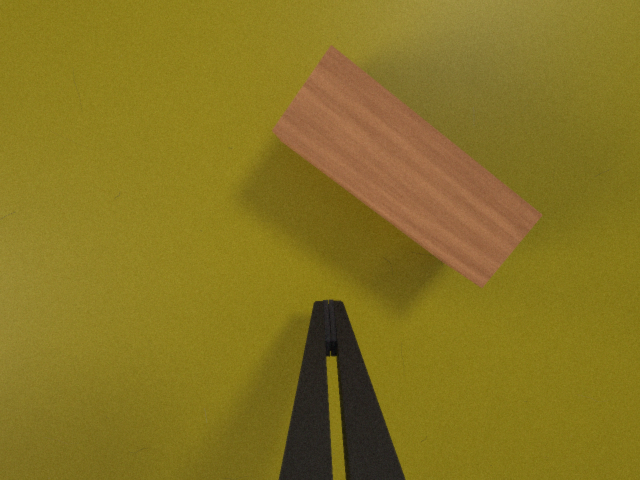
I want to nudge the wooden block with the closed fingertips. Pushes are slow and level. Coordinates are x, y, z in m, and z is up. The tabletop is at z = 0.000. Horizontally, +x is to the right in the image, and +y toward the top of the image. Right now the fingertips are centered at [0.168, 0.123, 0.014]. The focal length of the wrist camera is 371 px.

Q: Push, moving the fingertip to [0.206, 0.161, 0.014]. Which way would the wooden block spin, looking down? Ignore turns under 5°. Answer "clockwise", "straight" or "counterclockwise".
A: counterclockwise
